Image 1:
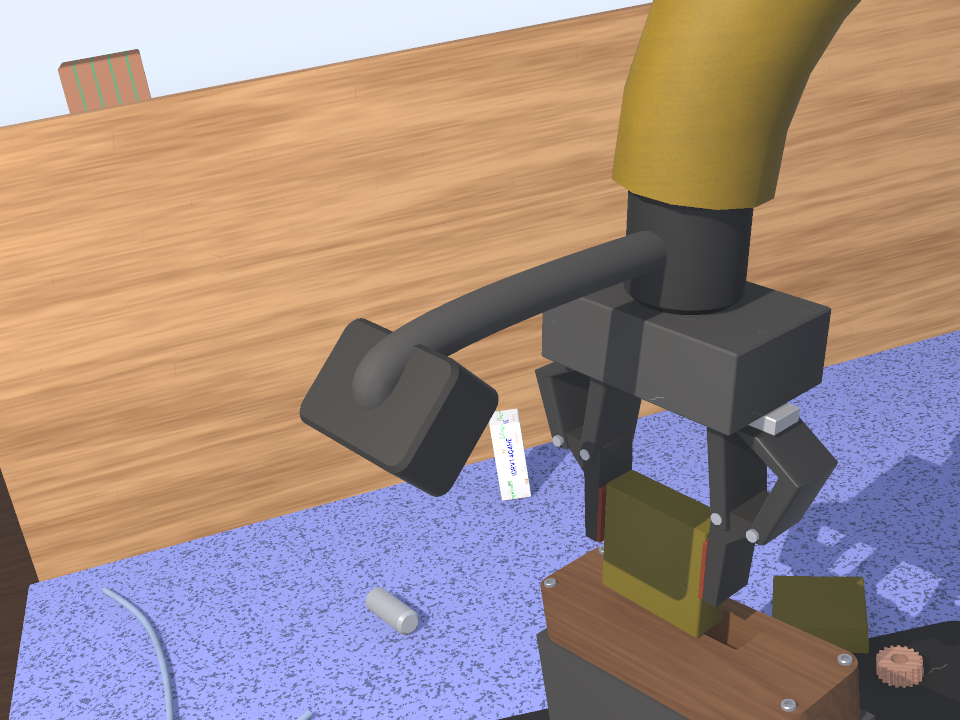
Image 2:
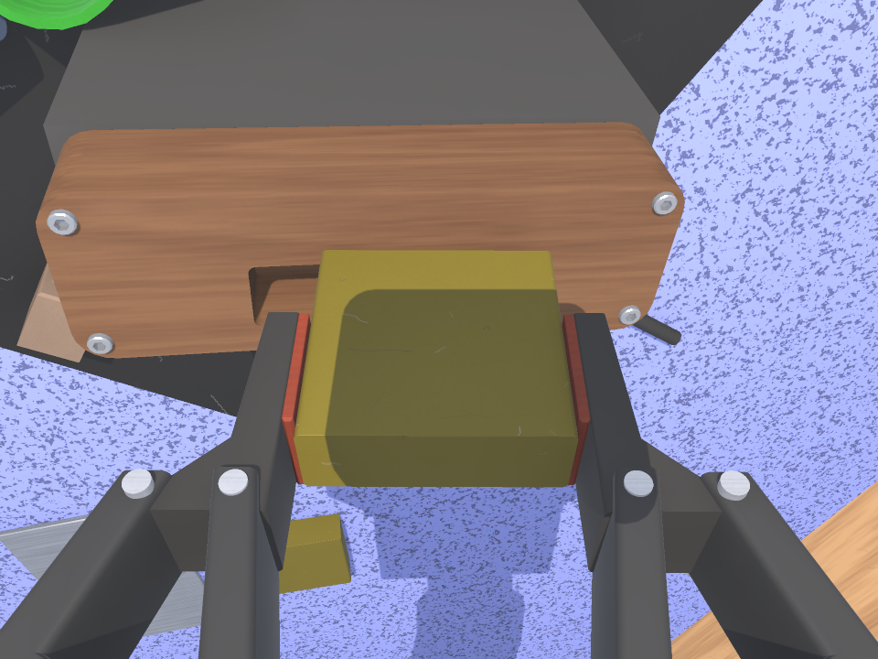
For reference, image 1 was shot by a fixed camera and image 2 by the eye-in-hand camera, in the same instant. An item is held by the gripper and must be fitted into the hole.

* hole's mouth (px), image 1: (701, 615)
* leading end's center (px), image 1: (659, 600)
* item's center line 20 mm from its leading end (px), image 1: (662, 559)
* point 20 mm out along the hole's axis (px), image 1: (697, 573)
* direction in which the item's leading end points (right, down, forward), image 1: [0.01, 0.90, 0.43]
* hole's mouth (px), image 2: (364, 292)
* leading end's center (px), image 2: (436, 278)
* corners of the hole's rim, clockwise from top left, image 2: (247, 267), (476, 258), (468, 315), (254, 326)
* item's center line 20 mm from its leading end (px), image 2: (436, 346)
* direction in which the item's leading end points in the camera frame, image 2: [0.00, -0.73, 0.68]
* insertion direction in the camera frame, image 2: [-0.15, -0.68, 0.72]
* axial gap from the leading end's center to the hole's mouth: 4.2 mm
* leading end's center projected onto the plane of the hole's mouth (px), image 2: (433, 266)
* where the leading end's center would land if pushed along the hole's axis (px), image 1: (660, 609)

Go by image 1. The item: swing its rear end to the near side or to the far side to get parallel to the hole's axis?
far side

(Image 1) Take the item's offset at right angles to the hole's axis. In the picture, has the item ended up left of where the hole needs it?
Yes

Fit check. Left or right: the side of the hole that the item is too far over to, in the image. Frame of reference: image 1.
Left

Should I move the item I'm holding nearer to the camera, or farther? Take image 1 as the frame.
I should move it nearer.

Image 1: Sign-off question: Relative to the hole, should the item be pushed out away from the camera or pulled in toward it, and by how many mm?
In toward the camera, 6.2 mm

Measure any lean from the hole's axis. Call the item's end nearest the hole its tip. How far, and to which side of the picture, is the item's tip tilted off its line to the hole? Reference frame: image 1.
9° to the left

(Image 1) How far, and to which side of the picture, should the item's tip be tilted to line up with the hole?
9° to the right

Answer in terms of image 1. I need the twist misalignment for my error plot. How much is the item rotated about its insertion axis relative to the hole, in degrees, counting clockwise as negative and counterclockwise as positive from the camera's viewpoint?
4°

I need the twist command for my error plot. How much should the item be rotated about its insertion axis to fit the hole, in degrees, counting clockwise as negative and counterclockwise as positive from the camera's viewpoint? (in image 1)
-4°

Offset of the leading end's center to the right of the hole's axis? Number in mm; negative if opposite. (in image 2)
16.4

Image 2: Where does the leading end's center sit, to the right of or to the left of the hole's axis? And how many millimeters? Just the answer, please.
16.4 mm right
